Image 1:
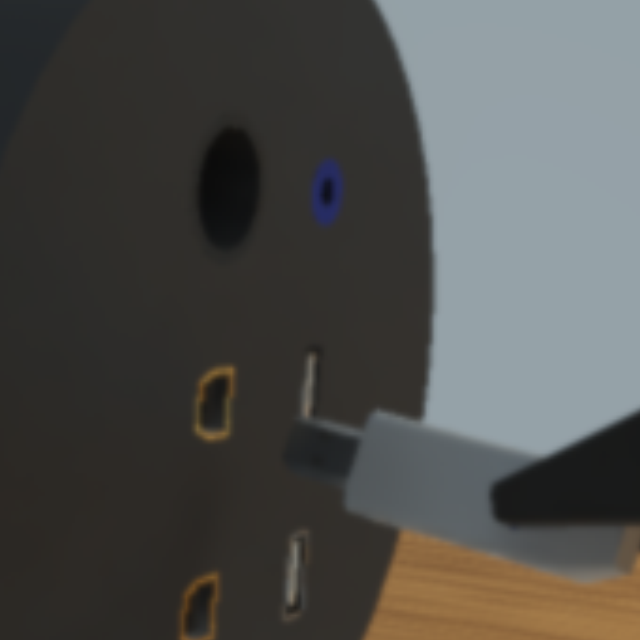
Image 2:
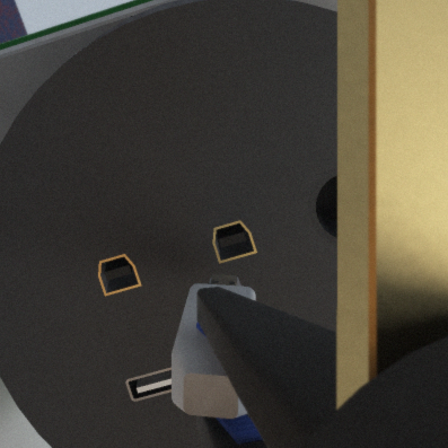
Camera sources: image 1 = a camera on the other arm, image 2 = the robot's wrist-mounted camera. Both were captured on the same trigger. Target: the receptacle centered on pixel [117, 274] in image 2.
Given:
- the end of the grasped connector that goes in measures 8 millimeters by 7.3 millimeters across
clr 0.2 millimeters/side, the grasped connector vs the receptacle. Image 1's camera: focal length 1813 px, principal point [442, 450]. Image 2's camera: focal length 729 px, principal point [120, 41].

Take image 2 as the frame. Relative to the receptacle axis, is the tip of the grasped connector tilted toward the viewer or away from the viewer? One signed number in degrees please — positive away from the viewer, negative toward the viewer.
6
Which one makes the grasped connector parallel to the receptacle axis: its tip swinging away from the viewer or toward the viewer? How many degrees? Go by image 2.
toward, 6°
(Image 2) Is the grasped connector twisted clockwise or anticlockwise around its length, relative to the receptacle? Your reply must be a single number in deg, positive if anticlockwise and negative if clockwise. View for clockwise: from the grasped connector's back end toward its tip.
-18
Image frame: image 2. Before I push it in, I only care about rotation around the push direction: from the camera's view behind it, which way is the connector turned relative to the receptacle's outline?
Clockwise
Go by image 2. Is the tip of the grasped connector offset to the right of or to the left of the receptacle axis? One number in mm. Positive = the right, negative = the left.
25.2
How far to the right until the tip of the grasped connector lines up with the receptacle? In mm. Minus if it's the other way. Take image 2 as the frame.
-25.2
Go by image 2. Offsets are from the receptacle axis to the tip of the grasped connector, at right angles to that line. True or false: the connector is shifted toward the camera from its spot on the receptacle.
True
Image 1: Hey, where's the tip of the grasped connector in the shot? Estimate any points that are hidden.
[300, 444]
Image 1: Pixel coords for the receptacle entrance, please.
[198, 612]
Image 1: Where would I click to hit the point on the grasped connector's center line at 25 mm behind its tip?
[454, 488]
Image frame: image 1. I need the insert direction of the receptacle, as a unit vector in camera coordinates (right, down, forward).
[-0.92, -0.15, 0.37]
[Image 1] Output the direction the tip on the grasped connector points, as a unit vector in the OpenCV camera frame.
[-0.85, -0.23, 0.48]
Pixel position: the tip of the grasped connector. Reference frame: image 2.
[224, 290]
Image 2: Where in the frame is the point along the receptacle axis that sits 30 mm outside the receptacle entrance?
[105, 334]
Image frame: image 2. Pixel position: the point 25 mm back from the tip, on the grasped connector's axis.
[219, 332]
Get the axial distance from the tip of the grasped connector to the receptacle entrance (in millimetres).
10.3 mm
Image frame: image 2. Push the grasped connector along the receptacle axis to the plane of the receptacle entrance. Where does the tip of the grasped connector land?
[222, 272]
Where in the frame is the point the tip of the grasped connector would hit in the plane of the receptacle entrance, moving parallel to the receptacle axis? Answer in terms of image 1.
[235, 433]
